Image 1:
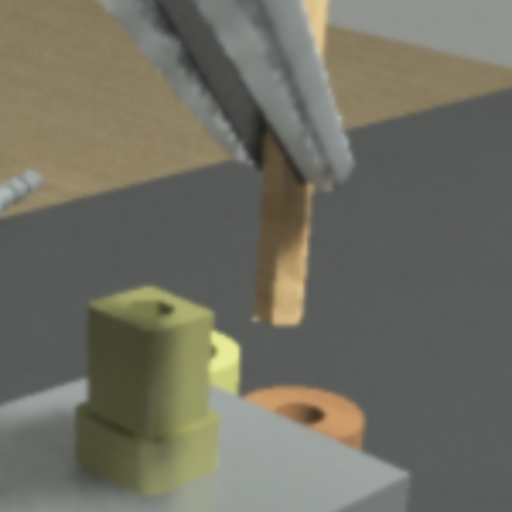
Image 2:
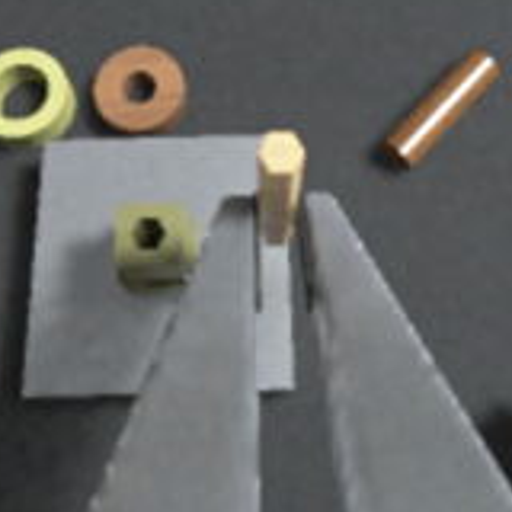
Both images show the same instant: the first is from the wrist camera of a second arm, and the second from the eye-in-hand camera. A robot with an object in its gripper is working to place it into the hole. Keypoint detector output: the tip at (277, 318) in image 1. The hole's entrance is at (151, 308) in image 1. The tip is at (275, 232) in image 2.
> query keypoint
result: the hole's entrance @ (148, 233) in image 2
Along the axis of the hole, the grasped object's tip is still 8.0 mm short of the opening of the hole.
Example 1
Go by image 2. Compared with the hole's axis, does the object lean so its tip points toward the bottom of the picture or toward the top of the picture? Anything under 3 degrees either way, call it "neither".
neither
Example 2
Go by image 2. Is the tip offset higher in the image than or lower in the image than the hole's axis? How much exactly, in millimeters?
Lower, 1.4 mm
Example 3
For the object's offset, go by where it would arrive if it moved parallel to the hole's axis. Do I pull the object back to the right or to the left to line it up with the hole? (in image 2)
left
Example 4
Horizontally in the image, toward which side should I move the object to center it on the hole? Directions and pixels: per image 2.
The left.
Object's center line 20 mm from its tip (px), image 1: (287, 183)
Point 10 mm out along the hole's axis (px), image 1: (152, 248)
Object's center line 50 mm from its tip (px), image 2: (279, 165)
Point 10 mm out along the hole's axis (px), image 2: (142, 223)
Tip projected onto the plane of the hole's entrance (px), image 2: (274, 239)
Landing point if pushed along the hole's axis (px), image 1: (274, 368)
